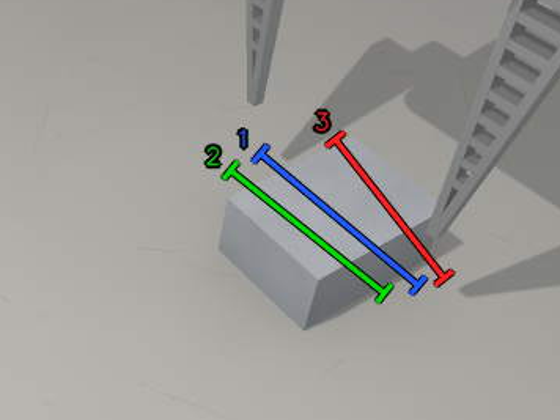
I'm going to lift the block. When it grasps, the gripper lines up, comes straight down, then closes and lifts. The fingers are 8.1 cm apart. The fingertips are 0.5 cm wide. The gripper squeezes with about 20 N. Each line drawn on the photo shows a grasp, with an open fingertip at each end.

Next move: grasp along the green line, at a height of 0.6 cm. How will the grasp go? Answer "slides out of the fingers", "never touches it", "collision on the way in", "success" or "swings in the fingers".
success
